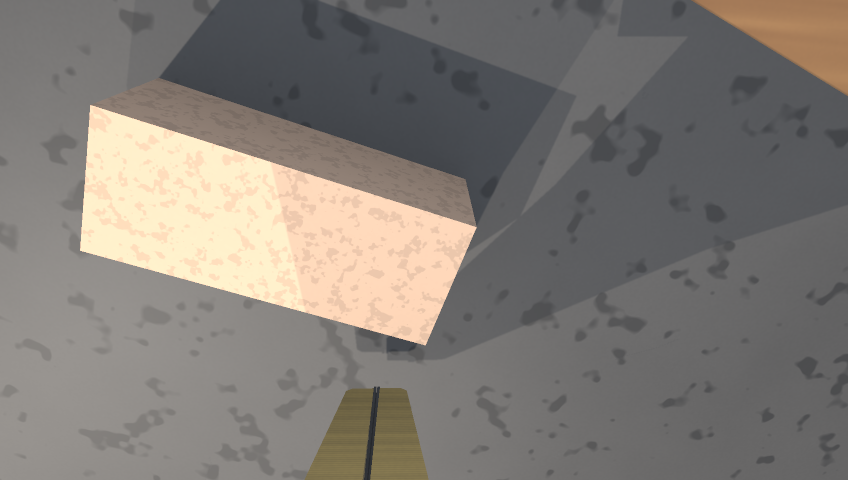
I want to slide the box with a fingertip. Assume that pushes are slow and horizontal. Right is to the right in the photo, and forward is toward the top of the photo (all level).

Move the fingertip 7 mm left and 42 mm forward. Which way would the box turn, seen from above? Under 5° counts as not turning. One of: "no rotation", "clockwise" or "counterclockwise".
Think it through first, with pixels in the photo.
The push goes from [377, 396] to [335, 238].
In the photo, it goes mostly up.
The center of mass is at [291, 211]. Projected to the push's height, it's at [294, 206].
The push's line passes right of the center of mass.
Pushing up, right of the center of mass, turns it counterclockwise.
Answer: counterclockwise

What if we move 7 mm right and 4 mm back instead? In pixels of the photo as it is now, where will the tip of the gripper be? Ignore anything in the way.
[406, 407]
